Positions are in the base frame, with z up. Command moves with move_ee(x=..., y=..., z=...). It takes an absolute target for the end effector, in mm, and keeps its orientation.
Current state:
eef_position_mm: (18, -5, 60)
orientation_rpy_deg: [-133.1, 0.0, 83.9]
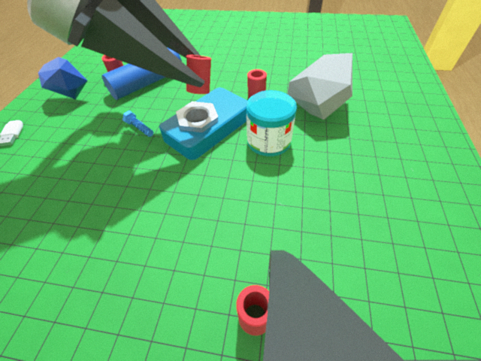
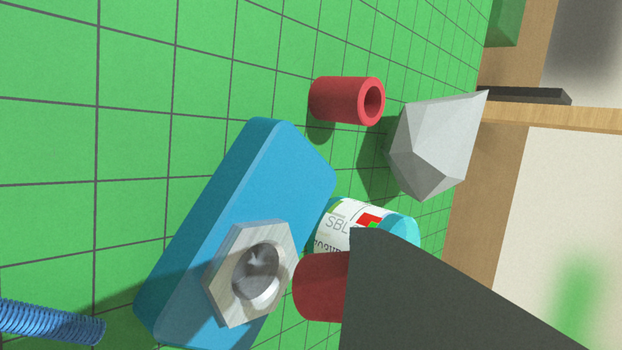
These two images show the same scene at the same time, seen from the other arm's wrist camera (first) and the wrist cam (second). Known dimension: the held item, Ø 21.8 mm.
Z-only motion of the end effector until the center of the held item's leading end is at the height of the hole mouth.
move_ee(x=18, y=-5, z=37)
